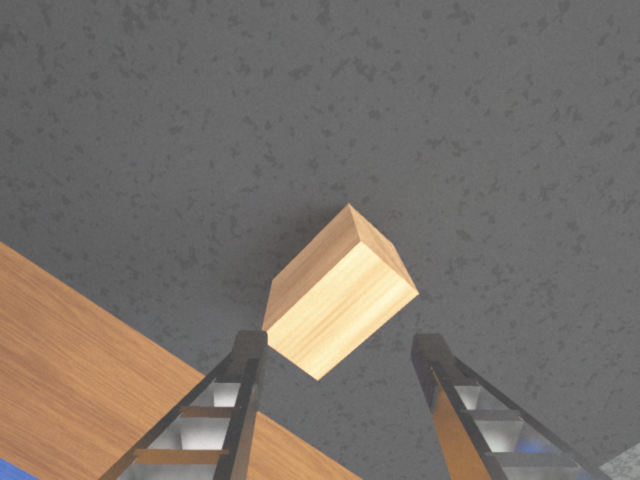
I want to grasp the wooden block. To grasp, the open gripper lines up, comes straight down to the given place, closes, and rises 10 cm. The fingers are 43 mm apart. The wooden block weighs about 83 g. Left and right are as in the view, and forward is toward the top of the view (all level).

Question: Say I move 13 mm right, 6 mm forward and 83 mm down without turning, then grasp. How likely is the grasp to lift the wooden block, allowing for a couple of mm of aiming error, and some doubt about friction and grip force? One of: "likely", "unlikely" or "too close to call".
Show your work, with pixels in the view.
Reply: Open fingertips: (311, 229) and (396, 231)
Their height above the table: 26 mm
Way in: clear.
The fingers overlap it by 32 mm from their tips.
They meet a corner or a slope.
That's too steep for friction to hold.
Answer: unlikely

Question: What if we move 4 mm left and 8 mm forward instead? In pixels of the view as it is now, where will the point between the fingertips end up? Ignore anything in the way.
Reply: (328, 321)

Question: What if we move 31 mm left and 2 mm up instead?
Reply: (236, 350)

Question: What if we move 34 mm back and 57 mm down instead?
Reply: (330, 328)

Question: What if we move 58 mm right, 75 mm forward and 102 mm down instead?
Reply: (447, 83)

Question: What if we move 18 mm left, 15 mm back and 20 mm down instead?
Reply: (286, 345)

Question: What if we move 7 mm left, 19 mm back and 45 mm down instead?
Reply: (315, 315)

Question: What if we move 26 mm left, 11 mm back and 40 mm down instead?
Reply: (270, 306)

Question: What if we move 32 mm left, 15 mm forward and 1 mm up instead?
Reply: (227, 301)
